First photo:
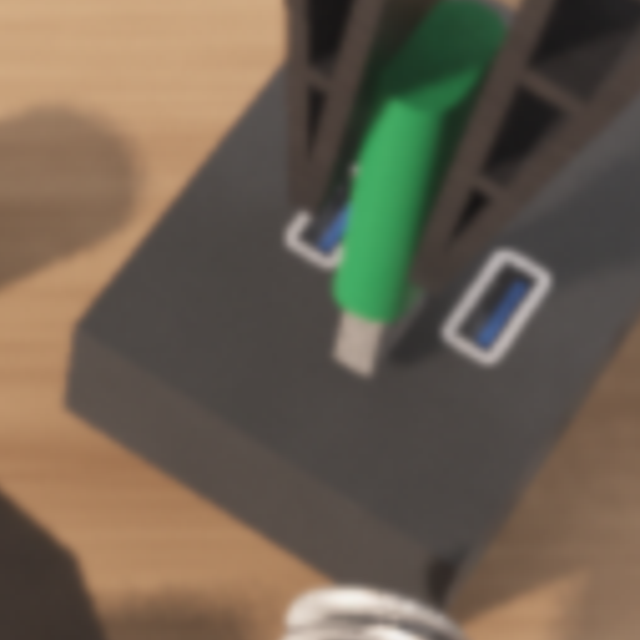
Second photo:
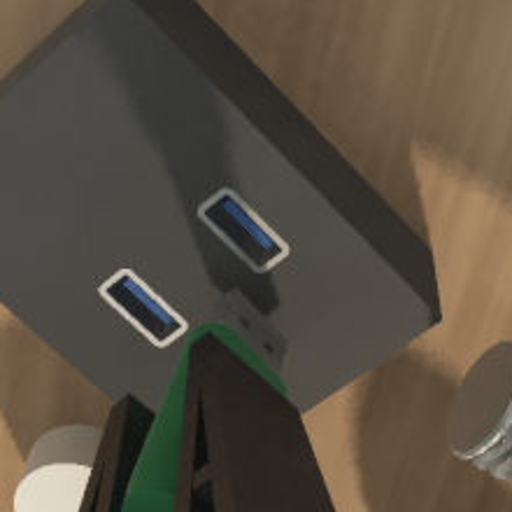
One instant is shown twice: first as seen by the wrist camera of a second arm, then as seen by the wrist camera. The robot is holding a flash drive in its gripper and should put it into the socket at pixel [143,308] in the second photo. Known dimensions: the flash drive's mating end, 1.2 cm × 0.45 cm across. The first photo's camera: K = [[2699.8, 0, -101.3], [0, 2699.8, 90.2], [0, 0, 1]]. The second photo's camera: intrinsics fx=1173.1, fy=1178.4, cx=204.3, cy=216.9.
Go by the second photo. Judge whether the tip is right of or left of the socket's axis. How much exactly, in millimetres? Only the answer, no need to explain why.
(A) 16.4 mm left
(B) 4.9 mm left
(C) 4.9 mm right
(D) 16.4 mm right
D

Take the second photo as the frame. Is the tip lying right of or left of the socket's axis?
Right

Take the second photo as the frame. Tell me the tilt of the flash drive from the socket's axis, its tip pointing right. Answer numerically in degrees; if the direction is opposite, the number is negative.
+7

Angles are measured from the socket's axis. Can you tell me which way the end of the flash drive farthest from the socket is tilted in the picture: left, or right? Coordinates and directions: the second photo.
Left
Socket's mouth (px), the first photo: x=338, y=212
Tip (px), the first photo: x=379, y=331
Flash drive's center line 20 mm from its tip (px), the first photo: x=404, y=221
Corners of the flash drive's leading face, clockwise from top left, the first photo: x=388, y=286, x=423, y=306, x=369, y=378, x=333, y=358
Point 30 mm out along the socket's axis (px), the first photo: x=379, y=65
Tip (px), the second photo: x=252, y=321
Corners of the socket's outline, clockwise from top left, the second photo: x=104, y=290, x=126, y=273, x=182, y=326, x=160, y=342
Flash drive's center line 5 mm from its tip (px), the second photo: x=246, y=340
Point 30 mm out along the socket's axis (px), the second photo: x=110, y=435
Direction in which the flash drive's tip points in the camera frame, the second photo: [0.21, -0.46, 0.86]
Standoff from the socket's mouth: 1.7 mm
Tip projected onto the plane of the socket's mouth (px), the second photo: x=252, y=315
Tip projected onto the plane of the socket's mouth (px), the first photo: x=376, y=339
